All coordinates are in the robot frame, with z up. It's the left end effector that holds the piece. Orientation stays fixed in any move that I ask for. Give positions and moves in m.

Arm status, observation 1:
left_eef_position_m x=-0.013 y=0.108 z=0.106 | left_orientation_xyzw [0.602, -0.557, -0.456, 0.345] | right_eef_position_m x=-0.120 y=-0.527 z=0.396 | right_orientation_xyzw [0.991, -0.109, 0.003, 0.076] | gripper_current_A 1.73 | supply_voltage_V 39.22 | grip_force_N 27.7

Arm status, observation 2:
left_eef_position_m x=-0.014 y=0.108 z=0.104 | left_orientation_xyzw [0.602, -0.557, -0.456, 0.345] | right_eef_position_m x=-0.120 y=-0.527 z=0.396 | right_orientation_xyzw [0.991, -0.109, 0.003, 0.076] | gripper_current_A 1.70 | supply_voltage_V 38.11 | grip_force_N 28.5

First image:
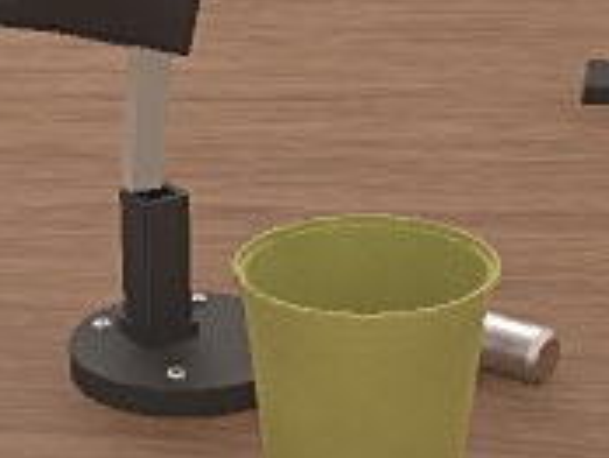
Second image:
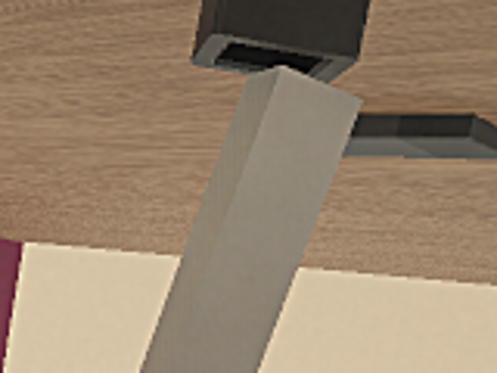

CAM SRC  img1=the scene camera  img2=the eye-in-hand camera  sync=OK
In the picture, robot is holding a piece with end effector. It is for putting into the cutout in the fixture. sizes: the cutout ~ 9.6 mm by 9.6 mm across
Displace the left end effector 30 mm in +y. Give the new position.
x=-0.014 y=0.138 z=0.104

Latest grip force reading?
28.5 N
